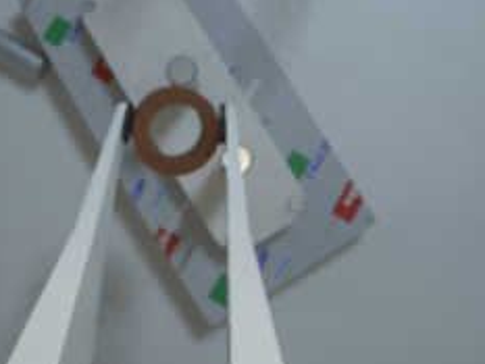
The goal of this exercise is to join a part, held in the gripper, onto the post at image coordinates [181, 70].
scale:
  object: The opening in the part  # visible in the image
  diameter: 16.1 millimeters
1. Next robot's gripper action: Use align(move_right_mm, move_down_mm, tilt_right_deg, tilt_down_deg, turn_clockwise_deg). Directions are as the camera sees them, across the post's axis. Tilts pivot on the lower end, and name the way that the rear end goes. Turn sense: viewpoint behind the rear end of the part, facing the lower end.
align(0.8, -22.4, -12, -17, 0)

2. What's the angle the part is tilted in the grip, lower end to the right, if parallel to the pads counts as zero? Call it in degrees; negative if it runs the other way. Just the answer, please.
-12

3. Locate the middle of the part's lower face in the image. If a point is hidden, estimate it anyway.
[173, 128]

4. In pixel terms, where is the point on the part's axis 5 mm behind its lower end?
[176, 131]

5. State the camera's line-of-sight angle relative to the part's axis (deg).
14

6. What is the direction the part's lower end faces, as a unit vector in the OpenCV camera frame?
[-0.23, -0.20, 0.95]

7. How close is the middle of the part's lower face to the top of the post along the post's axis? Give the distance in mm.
Can't tell exactly when looking along the axis: about 23 to 45 mm. A side view would settle it.

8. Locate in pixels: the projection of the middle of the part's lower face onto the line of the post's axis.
[176, 51]

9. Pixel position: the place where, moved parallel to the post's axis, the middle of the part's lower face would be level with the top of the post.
[178, 136]
